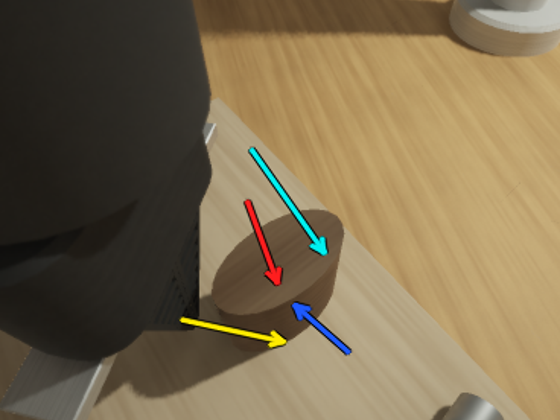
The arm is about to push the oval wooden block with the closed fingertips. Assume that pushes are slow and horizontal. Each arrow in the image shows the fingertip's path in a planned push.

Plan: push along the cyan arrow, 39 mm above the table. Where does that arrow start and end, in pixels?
From [252, 150] to [324, 252]

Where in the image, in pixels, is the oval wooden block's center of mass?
[282, 283]

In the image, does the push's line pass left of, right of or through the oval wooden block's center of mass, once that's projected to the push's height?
Right of it

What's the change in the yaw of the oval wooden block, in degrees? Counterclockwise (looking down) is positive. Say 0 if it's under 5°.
-41
